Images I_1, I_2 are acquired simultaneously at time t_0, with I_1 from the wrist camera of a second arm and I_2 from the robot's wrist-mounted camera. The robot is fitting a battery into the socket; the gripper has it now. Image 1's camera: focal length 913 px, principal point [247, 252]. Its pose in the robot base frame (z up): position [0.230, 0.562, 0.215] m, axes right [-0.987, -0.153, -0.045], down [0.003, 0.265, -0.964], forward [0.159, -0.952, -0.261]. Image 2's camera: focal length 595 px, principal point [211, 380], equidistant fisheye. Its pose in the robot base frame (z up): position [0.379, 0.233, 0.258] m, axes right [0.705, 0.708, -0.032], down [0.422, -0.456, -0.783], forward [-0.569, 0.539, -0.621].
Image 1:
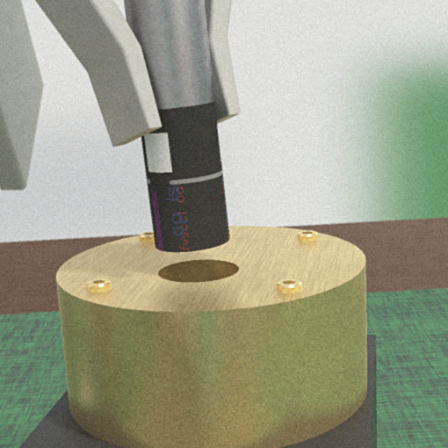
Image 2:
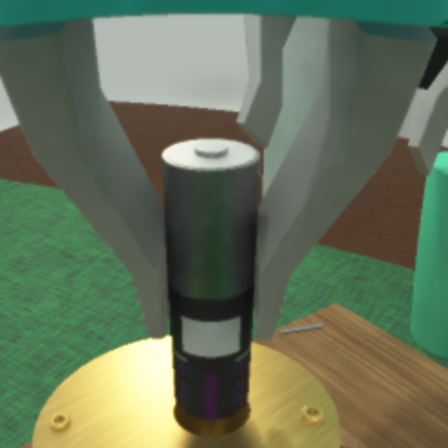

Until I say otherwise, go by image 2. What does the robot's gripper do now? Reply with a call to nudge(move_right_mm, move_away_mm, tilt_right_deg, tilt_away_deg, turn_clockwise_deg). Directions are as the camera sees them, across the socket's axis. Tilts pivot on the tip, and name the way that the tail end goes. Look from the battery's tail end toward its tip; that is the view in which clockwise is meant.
nudge(0.0, 2.1, -2, 3, 0)
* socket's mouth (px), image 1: [198, 270]
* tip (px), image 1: [192, 243]
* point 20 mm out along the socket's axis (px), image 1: [194, 200]
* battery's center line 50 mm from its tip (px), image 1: [171, 61]
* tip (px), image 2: [211, 394]
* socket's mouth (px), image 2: [211, 409]
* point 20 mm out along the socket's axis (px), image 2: [209, 354]
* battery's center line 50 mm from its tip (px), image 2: [211, 234]
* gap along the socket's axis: 7.5 mm
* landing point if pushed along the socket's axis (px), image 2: [211, 414]
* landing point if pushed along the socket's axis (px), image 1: [194, 269]
